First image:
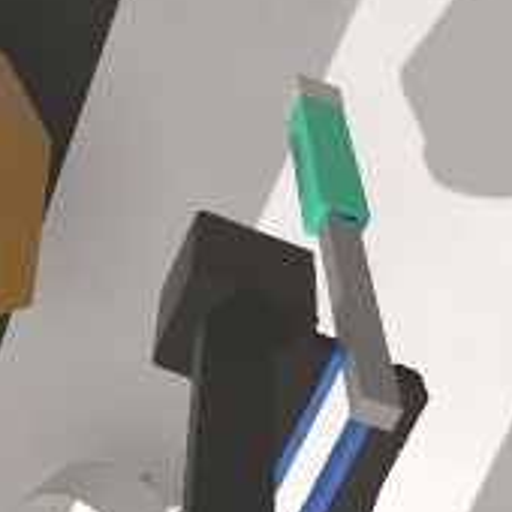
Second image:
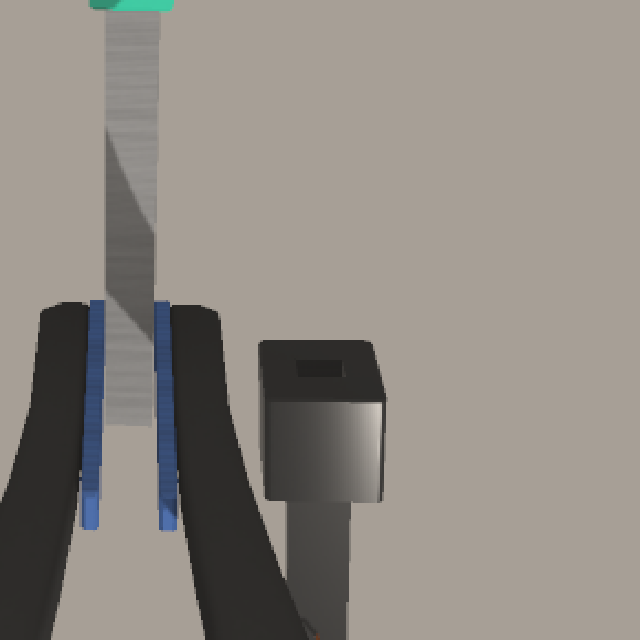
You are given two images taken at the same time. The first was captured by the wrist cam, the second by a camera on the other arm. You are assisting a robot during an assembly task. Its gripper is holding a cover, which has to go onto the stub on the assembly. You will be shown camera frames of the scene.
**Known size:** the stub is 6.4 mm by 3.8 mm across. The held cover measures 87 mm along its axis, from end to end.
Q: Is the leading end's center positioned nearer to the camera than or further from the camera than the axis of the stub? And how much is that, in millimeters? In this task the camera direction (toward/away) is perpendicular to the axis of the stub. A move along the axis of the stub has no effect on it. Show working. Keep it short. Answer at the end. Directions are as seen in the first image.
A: The first image: leading end at (237, 274), stub at (376, 414)
The second image: leading end at (320, 368), stub at (128, 415)
Let g be the gap along the axis, d the offset away from the first image's camera, and s the offset to the right in the first image
s ≈ -16.3 mm
In the first image it looks -21.7 mm out along the axis: 0.56 g + 0.83 d + 0.05 s = -21.7
In the second image it looks -7.1 mm out along the axis: 0.78 g + 0.53 d - 0.34 s = -7.1
Solving: g = 1.6 mm, d = -26.3 mm
Answer: Nearer, 26.3 mm
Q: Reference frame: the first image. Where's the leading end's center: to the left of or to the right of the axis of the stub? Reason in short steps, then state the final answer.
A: Leading end at (237, 274), stub at (376, 414)
Gap along the axis ≈ 1.6 mm
Pushed straight on, it lands at (236, 268)
Its miss has a component of 117.4 px to the left
Scale that way ≈ 7.2 px/mm
Offset = 117.4 / 7.2 = 16.3 mm
Answer: Left
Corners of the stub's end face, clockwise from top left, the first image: (361, 396), (402, 410), (391, 432), (350, 418)
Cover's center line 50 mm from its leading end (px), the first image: (229, 500)
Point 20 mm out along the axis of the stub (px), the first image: (394, 500)
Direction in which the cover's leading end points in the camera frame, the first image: [0.04, -0.39, 0.92]
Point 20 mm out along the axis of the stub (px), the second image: (127, 533)
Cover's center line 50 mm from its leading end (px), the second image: (315, 636)
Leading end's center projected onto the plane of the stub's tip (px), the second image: (320, 358)
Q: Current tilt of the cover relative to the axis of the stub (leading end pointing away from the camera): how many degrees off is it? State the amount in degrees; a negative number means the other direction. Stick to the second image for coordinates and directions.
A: 1
